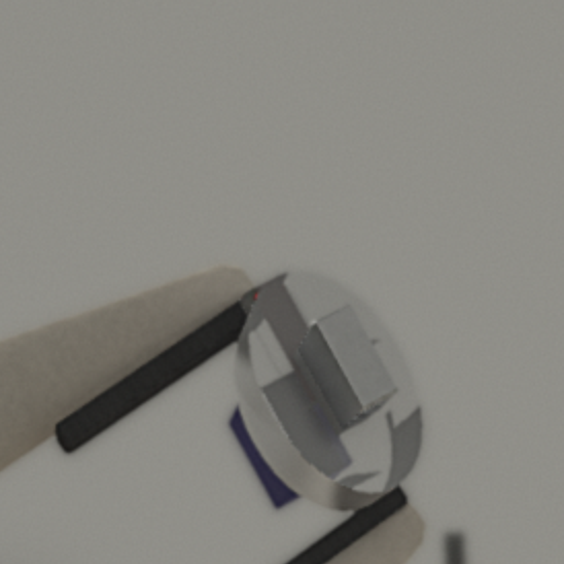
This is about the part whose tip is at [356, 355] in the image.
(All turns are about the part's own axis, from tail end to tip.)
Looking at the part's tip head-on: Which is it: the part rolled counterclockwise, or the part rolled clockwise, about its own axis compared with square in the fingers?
Clockwise
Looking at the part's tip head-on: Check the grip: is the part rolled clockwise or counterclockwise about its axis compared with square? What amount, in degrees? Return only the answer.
Clockwise, 7°
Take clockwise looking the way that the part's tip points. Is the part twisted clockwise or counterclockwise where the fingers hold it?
Counterclockwise
